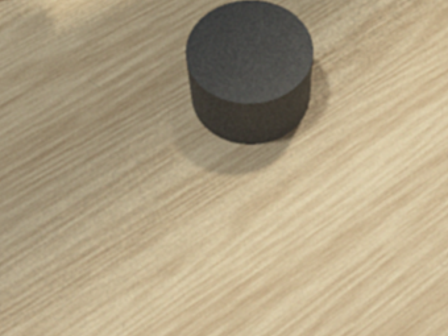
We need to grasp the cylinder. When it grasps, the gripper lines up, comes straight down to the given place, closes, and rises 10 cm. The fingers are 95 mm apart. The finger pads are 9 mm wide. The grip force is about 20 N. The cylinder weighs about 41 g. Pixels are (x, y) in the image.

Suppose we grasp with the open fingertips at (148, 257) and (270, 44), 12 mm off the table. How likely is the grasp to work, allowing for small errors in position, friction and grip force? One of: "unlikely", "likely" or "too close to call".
unlikely
